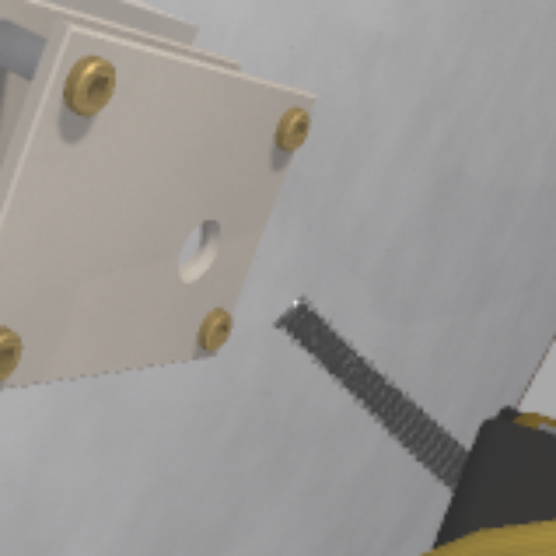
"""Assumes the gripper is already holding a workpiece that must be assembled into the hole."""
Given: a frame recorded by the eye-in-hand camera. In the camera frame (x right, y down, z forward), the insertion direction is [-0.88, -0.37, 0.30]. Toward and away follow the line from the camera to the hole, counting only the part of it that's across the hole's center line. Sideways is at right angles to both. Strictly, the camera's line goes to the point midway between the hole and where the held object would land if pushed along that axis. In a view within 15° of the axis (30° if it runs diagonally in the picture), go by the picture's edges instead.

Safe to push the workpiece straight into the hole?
Not yet. Tilt the workpiece's rear end 17 deg toward the top of the picture and 20 deg toward the viewer, pivoting on its tip. Shift the workpiece 1 mm toward the top of the picture and 3 mm away from the viewer. Then slide it straight in.
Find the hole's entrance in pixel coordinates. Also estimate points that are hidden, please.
(199, 251)
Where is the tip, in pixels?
(288, 309)
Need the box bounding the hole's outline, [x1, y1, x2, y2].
[183, 228, 215, 274]
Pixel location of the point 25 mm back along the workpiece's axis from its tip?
(429, 443)
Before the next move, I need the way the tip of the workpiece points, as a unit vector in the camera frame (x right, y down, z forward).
[-0.72, -0.69, 0.03]
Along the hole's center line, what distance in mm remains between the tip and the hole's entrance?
17 mm
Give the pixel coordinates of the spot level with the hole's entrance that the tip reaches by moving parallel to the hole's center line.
(187, 255)
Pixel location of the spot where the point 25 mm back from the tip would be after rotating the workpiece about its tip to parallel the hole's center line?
(457, 395)
